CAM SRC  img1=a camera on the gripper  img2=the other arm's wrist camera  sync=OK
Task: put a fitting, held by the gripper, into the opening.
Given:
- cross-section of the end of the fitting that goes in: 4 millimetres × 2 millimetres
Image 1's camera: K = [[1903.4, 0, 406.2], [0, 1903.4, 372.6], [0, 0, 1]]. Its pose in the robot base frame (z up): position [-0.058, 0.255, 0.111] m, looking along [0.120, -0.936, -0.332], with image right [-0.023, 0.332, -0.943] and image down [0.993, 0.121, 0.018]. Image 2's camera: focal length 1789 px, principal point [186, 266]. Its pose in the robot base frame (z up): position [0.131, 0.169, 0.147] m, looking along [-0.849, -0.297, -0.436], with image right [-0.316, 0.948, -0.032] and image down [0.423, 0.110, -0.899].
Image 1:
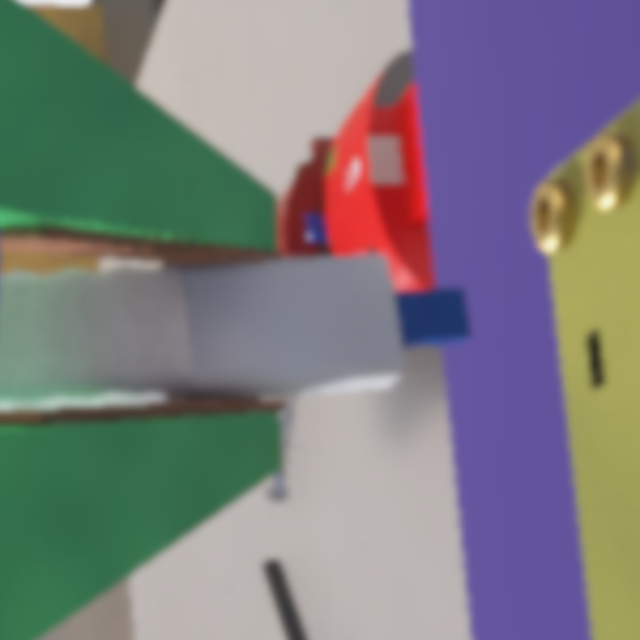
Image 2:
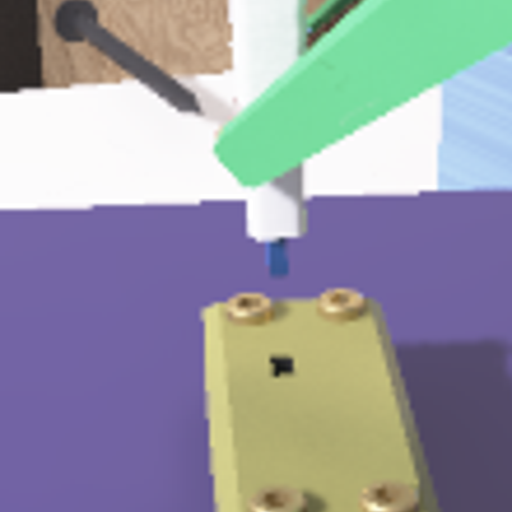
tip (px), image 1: [463, 314]
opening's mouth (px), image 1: [595, 359]
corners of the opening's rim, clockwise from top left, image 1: [585, 335], [598, 327], [605, 383], [592, 391]
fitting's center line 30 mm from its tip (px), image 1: [75, 343]
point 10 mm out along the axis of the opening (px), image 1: [477, 361]
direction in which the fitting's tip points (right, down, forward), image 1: [0.95, -0.08, 0.32]
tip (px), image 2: [277, 268]
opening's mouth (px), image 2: [282, 365]
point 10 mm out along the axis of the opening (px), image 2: [281, 288]
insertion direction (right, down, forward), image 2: [0.03, 0.90, 0.44]
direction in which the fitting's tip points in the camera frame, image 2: [0.06, 0.87, 0.48]
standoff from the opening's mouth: 10.7 mm
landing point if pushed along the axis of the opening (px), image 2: [278, 350]
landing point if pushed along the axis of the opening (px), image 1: [589, 313]

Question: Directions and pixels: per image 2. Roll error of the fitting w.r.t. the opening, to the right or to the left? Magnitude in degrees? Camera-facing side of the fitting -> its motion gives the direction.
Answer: Unclear from this view: somewhere between 28 deg left and 4 deg right. I'd look again from closer, or from another side.

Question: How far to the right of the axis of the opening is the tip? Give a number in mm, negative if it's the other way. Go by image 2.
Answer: -0.4

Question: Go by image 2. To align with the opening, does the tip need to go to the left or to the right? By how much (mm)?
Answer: right, 0.4 mm

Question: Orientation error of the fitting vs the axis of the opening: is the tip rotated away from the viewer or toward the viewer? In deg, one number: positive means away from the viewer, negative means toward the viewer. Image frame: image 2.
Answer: 3

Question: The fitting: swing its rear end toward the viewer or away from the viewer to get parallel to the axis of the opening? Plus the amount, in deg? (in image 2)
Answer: away, 3 deg

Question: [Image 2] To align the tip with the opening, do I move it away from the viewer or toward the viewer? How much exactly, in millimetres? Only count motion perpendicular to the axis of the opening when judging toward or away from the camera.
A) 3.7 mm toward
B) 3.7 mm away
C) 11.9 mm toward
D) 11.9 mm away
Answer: A

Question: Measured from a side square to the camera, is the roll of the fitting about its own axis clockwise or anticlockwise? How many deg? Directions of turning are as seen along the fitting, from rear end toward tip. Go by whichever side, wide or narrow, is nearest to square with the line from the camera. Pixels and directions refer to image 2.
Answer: Unclear from this view: probably between 15 deg clockwise and 47 deg anticlockwise. A closer look or another angle would help.

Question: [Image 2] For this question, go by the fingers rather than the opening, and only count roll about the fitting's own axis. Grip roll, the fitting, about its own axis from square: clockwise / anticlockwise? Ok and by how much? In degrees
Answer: Hard to tell from this view: somewhere between 8 deg clockwise and 24 deg anticlockwise. A closer look or another angle would help.

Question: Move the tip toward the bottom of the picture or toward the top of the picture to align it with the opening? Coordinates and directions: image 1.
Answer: down

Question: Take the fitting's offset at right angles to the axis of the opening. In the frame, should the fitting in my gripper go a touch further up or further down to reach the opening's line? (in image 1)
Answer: down

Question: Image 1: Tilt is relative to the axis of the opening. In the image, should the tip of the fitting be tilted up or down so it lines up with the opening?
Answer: down

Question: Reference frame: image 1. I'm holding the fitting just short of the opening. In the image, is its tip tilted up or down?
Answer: Up
